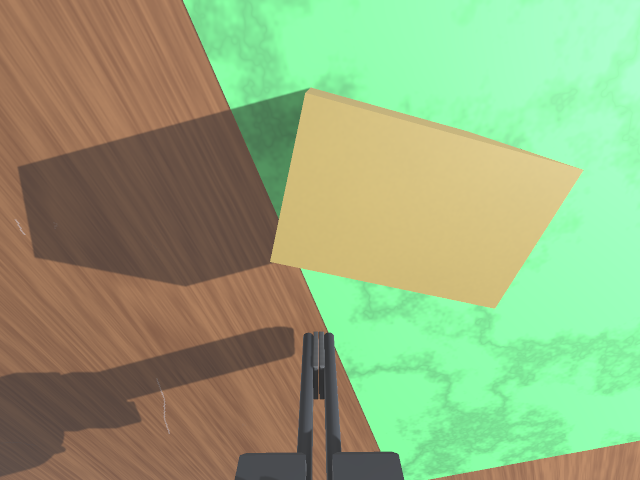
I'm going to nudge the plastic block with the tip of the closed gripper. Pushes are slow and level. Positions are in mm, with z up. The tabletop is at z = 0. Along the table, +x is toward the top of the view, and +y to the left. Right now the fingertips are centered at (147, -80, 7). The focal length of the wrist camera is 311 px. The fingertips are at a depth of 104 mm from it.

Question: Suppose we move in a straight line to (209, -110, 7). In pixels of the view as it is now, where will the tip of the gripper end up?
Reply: (440, 162)

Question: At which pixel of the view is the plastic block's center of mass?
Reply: (390, 182)

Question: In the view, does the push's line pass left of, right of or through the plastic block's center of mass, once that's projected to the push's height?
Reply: Right of it

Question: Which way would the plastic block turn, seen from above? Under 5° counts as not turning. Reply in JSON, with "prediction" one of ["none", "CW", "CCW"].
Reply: {"prediction": "CCW"}
